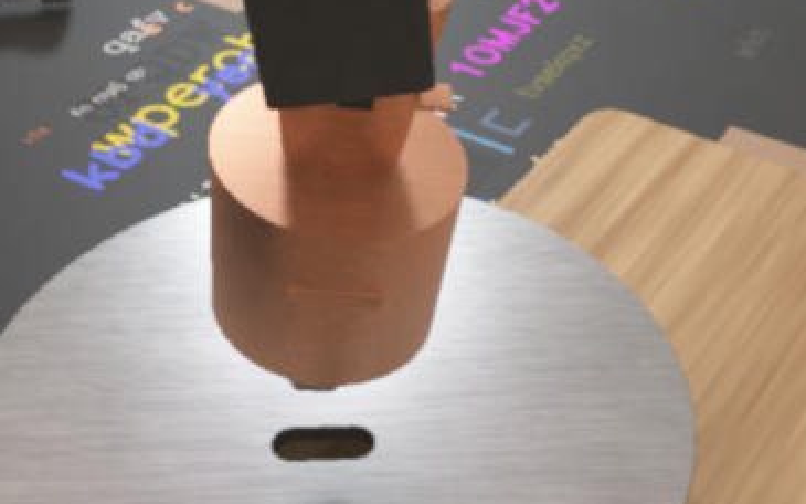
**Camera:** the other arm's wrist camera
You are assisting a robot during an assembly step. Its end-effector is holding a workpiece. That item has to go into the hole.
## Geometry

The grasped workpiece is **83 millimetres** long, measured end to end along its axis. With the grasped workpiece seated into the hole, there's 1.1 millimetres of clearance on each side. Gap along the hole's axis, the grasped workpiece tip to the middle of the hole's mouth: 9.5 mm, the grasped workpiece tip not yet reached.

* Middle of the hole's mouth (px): (323, 443)
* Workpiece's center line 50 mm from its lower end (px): (343, 125)
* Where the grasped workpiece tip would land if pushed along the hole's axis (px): (317, 425)
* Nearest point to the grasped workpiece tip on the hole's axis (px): (320, 403)
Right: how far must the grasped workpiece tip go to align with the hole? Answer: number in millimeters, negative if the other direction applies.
+0.8
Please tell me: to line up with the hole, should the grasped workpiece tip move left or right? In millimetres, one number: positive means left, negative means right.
-0.8
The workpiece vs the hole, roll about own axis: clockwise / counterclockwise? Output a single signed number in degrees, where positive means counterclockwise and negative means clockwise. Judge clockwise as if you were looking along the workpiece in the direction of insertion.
0
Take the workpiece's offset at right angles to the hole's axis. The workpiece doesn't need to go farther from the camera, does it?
No, it doesn't.
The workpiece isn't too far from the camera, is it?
Yes, it is.
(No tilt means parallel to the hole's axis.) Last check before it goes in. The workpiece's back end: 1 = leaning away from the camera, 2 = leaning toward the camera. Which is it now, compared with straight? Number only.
2
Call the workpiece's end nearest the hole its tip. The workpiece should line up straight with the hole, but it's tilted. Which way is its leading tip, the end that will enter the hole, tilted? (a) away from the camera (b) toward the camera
a
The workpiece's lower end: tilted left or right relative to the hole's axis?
Left
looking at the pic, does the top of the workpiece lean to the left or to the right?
right
